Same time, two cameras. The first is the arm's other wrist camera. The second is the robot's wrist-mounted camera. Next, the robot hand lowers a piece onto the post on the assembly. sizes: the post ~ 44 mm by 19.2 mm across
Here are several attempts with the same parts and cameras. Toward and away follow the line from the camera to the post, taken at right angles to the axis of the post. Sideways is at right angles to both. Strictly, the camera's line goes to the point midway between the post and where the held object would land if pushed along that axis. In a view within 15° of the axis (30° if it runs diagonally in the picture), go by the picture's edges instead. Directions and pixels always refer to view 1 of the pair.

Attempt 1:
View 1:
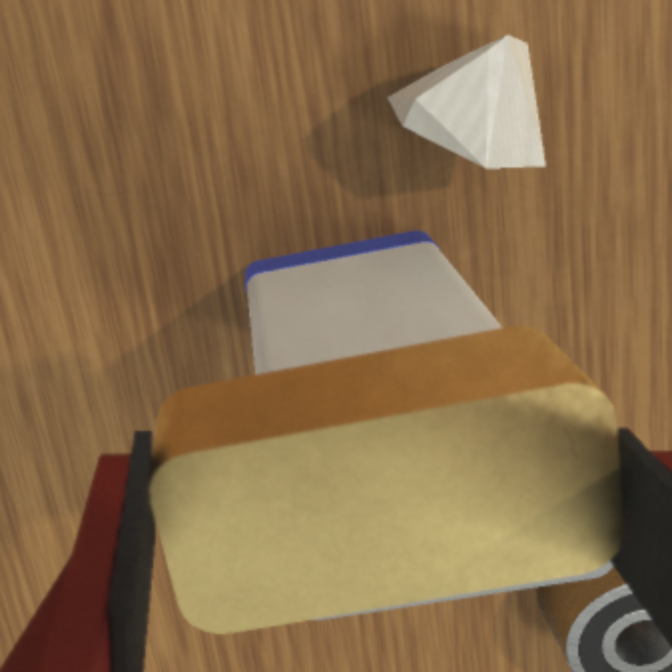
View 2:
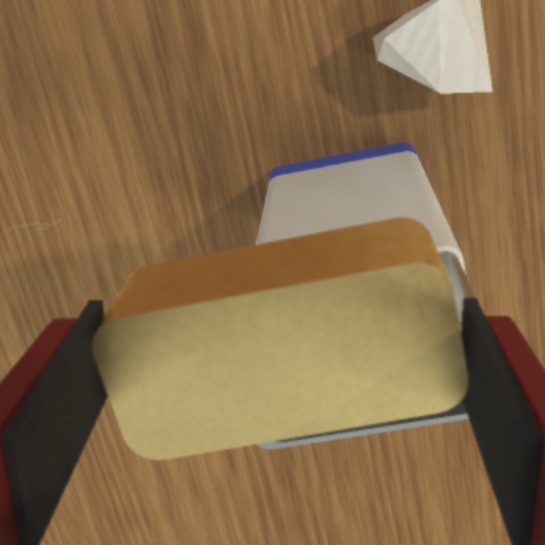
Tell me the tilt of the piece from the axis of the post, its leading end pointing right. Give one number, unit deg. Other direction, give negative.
-1.1

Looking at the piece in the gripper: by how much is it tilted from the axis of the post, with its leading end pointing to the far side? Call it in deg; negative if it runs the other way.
+0.9

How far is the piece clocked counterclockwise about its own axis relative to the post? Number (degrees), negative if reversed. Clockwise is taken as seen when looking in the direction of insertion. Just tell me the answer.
+0.1

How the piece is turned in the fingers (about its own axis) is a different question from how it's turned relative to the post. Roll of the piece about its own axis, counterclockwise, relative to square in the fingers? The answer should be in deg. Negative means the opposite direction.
+11.5

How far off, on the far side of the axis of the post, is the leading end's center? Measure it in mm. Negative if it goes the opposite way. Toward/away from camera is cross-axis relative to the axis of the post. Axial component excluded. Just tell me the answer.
-23.2

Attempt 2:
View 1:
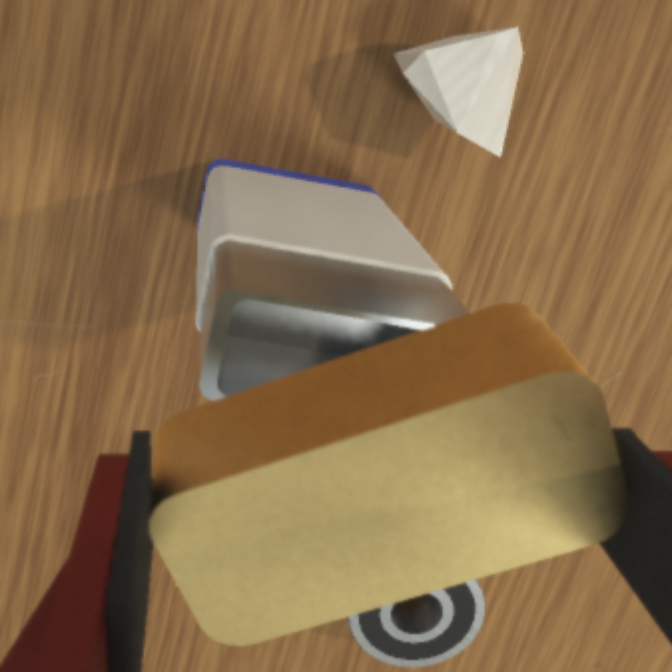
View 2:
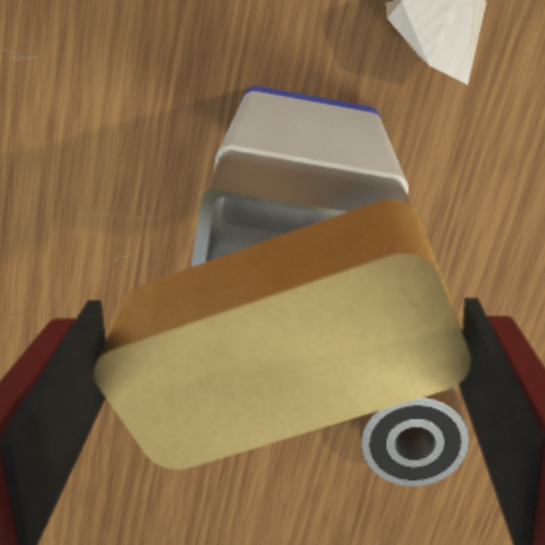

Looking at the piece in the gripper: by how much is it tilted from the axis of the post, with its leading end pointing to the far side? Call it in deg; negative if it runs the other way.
-5.7

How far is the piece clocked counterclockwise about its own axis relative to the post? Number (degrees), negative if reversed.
+32.6

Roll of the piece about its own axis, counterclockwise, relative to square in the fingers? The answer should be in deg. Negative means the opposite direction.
+21.5

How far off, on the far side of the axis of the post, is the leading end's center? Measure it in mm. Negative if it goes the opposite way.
-5.4

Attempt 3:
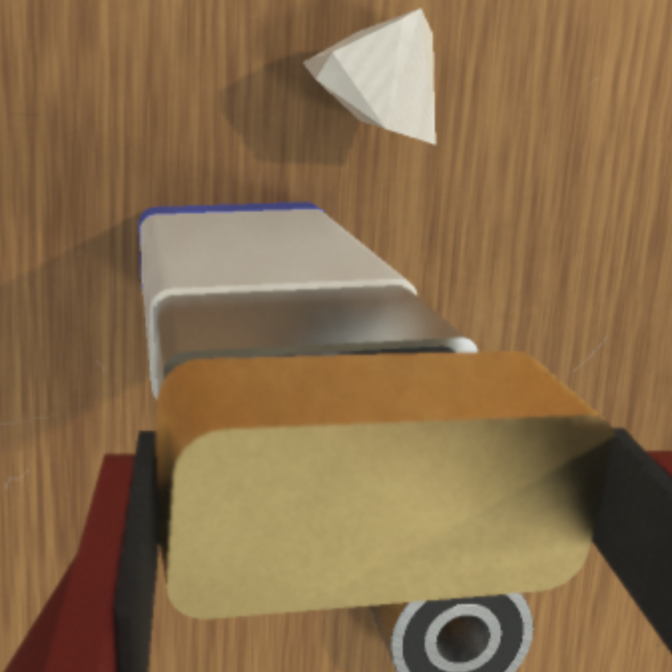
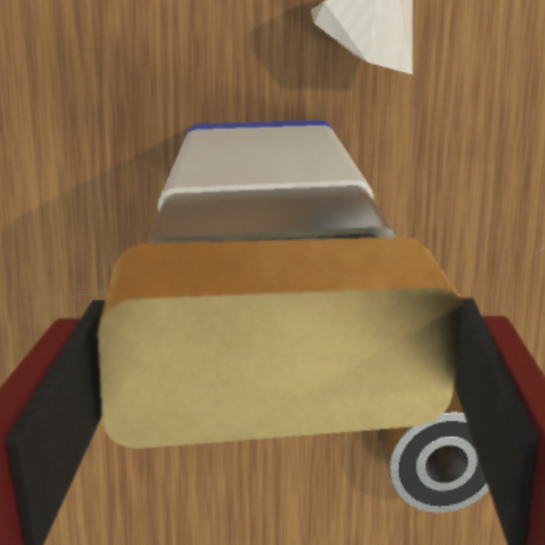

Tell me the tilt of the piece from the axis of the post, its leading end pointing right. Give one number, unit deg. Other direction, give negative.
-0.2

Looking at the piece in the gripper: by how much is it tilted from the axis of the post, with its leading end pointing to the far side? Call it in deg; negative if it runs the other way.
-7.3

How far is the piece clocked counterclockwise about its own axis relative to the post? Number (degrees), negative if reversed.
-3.6

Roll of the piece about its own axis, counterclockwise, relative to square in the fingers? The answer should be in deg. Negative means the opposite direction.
-4.3

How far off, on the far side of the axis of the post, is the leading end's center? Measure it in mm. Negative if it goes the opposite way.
-2.4

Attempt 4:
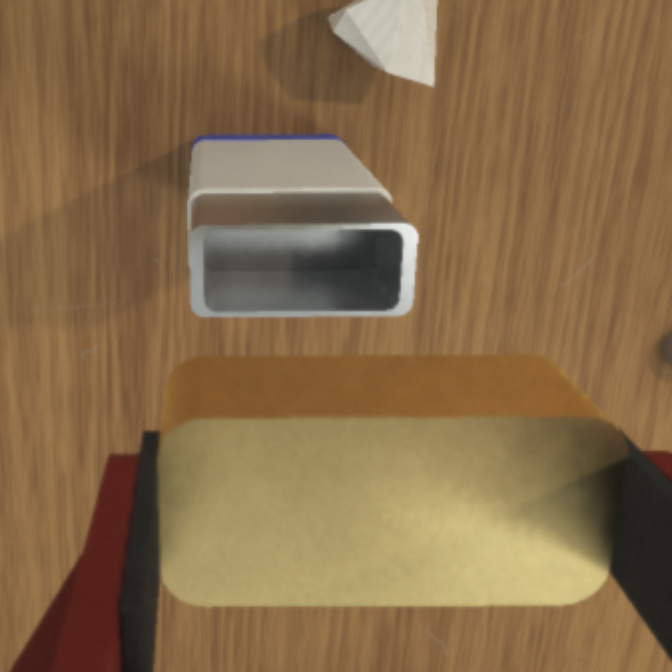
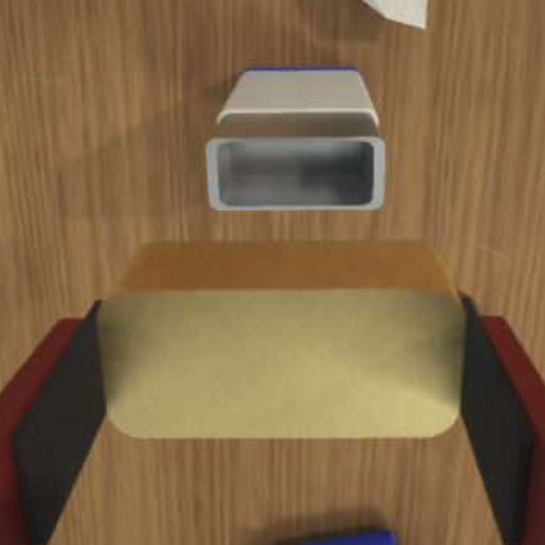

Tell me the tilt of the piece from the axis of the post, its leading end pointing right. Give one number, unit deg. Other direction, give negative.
0.0

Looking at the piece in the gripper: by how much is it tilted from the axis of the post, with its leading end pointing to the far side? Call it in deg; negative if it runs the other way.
0.0

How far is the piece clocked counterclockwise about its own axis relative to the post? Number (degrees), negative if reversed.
0.0

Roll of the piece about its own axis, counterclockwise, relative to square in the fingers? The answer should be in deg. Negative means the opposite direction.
0.0

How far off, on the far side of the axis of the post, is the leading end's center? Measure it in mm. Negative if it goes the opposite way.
0.0
